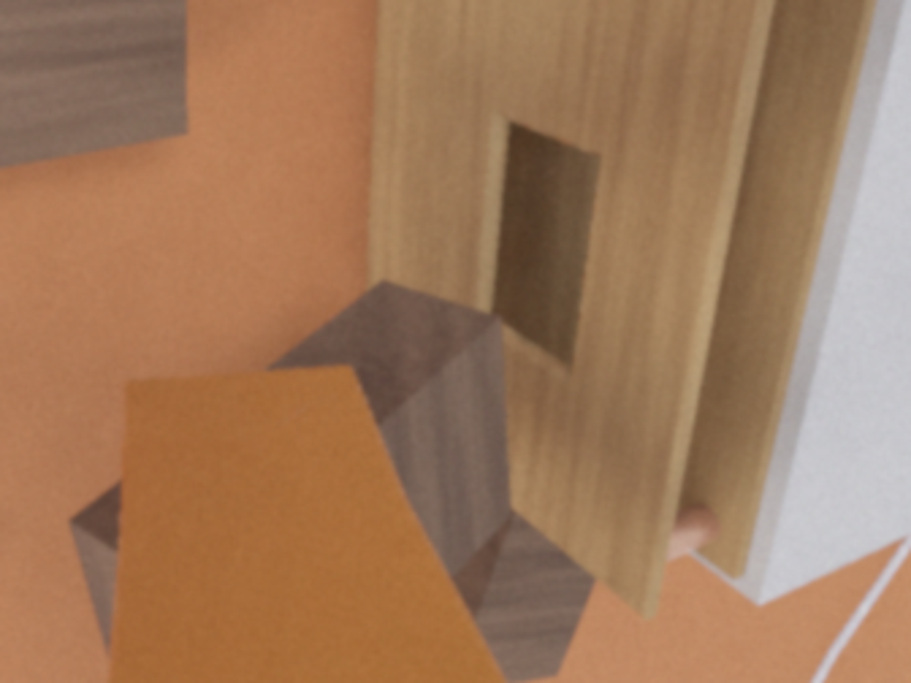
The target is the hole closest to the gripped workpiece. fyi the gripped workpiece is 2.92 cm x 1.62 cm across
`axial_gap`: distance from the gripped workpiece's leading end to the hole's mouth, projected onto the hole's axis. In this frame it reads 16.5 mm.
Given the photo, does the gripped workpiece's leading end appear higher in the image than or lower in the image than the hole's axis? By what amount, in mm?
14.7 mm lower
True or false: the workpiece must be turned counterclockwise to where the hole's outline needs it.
False
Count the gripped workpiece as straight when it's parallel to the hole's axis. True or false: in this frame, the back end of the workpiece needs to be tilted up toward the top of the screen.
True
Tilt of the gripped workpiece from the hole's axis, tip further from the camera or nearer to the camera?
Further
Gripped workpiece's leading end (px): (447, 397)
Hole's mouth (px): (531, 246)
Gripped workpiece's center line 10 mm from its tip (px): (398, 441)
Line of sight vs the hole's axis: 51°
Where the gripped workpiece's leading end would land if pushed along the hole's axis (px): (552, 362)
